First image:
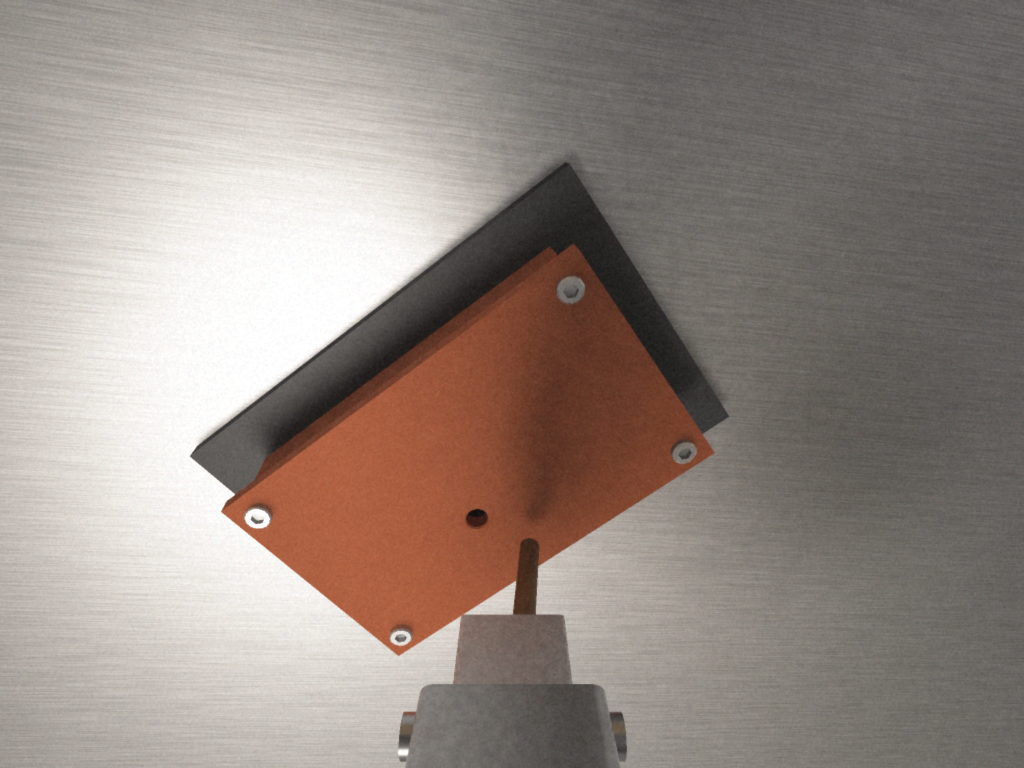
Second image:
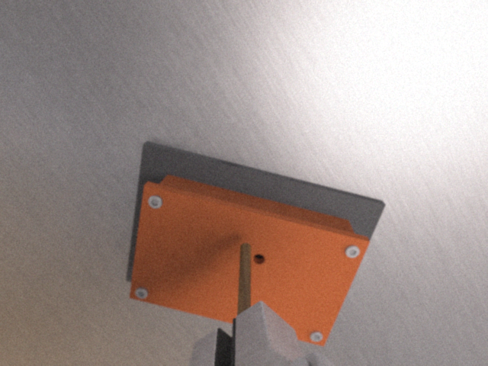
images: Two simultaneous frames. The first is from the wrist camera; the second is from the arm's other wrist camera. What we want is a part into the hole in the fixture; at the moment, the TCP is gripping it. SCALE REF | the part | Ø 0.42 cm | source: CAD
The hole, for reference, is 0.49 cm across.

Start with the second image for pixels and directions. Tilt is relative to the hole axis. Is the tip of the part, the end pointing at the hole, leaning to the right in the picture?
No
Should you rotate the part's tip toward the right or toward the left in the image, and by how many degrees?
Toward the right, 4.2°
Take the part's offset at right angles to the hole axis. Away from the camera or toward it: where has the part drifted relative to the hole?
Toward it
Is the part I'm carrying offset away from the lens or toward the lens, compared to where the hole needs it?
It's offset toward the lens.
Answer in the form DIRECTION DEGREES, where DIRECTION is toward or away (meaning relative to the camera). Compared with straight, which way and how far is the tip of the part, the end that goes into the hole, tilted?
toward 10.9
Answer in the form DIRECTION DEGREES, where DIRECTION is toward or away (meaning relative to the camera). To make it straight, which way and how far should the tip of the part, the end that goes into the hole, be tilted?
away 10.9
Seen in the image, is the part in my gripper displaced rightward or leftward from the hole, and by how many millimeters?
Leftward, 6 mm
